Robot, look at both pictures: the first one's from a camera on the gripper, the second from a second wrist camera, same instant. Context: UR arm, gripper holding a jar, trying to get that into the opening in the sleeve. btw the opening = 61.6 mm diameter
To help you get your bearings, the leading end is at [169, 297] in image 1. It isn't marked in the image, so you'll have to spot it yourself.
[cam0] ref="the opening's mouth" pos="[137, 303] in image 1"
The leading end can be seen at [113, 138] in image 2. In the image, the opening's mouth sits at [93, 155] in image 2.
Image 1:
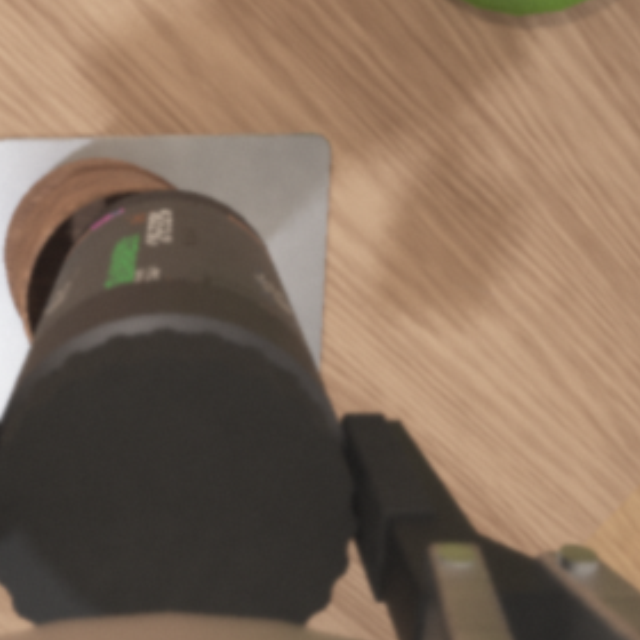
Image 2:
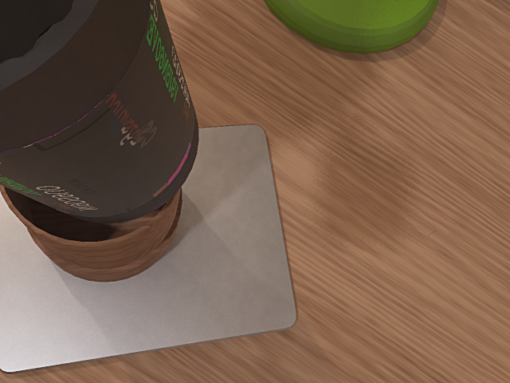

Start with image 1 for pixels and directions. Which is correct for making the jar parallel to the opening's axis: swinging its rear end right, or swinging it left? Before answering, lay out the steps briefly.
Leading end at [169, 297]
50 mm back along its center line: [169, 361]
If it were straight, that would be at [214, 345]
The difference has a component of 44.3 px left
At about 4.39 px/mm, that's 44.3 / 4.39 = 10.1 mm
Its rear end leans asin(10.1 / 50) = 12° that way, so its leading end points right
=> Right

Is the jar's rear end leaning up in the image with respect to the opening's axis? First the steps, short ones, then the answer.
Leading end at [169, 297]
50 mm back along its center line: [169, 361]
If it were straight, that would be at [214, 345]
The difference has a component of 15.5 px down in the image
At about 4.32 px/mm, that's 15.5 / 4.32 = 3.6 mm
Its rear end leans asin(3.6 / 50) = 4° that way, so its leading end points up in the image
=> No

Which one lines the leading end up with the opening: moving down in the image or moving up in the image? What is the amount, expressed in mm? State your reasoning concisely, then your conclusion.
Leading end at [169, 297], opening at [137, 303]
Gap along the axis ≈ 7.0 mm
Pushed straight in, it lands at [164, 291]
Its miss has a component of 10.5 px up in the image
Scale that way ≈ 3.5 px/mm
Offset = 10.5 / 3.5 = 3.0 mm
=> 3.0 mm down
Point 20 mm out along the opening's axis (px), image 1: [150, 320]
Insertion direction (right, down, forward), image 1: [-0.20, -0.31, 0.93]
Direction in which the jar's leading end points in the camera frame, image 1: [0.00, -0.38, 0.92]
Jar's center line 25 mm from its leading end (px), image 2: [91, 114]
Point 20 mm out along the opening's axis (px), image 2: [87, 133]
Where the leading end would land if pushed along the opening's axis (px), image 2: [114, 146]

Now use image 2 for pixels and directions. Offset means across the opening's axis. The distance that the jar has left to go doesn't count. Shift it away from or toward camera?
Toward

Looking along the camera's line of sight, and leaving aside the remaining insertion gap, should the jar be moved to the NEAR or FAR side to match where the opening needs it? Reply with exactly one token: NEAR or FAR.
NEAR
